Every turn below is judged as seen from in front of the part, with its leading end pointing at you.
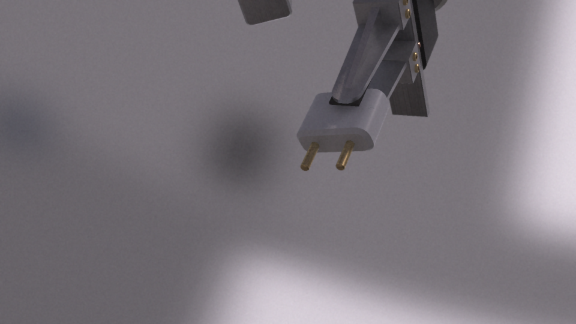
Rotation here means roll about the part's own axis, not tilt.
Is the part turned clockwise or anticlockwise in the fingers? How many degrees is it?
anticlockwise, 10°
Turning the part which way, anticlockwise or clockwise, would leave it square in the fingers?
clockwise
